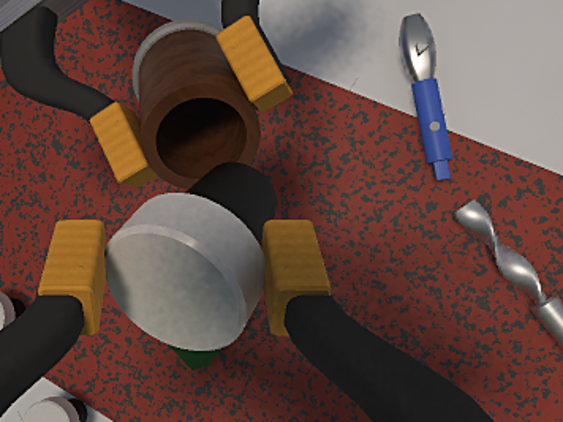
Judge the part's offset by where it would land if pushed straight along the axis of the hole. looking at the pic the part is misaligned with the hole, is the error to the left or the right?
to the right
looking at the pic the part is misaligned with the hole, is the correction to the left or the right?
to the left
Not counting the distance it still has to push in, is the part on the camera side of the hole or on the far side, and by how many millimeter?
On the far side, 7.9 mm.
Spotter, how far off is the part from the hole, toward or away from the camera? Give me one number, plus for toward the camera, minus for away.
-7.9 mm
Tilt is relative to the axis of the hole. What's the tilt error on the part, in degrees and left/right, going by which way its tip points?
30° right
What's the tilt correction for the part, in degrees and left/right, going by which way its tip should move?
30° left
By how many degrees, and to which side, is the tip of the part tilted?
30° to the right
